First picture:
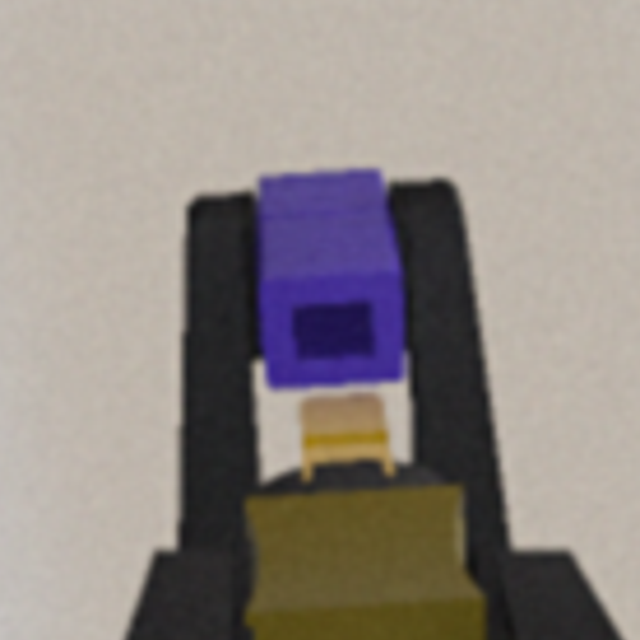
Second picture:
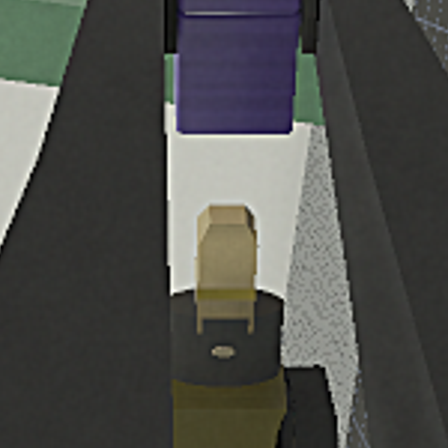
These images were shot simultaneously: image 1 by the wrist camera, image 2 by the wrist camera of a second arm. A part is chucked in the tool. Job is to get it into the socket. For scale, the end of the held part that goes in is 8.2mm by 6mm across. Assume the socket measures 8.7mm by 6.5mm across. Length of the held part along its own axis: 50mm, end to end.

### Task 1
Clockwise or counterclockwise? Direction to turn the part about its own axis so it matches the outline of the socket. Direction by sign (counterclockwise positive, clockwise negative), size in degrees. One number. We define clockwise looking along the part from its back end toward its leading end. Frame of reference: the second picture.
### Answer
0

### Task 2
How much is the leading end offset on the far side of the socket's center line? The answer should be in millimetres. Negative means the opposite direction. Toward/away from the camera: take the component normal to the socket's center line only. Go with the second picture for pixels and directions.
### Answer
0.0

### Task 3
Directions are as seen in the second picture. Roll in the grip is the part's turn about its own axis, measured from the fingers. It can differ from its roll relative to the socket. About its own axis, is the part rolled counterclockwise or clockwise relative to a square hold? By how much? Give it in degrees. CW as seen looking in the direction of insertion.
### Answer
counterclockwise, 4°

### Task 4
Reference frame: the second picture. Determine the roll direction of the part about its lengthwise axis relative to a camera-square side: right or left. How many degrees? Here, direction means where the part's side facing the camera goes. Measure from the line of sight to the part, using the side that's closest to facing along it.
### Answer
right, 4°

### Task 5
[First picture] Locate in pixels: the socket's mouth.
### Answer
(332, 332)

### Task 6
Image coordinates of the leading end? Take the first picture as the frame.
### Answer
(340, 411)

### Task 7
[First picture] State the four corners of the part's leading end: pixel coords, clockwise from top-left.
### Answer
(314, 395), (365, 392), (367, 426), (316, 429)

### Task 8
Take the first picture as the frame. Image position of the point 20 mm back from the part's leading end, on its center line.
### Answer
(350, 506)

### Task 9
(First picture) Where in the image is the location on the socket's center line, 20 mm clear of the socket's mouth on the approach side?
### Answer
(340, 412)

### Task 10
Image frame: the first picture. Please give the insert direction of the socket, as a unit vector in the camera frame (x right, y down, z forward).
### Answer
[0.00, -0.49, 0.87]

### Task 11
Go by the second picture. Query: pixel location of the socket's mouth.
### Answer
(232, 103)

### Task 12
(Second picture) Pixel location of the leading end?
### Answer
(227, 214)

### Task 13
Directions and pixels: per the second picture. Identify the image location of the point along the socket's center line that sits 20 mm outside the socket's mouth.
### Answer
(227, 216)

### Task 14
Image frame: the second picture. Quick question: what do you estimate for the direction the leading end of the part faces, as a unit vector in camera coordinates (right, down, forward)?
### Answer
[0.00, -0.87, -0.49]

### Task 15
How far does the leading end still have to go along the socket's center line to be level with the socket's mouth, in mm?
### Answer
19.5 mm

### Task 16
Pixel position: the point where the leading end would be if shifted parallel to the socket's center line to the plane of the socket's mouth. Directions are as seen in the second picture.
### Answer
(231, 103)

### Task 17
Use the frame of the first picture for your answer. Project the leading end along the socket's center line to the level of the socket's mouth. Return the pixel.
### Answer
(333, 332)
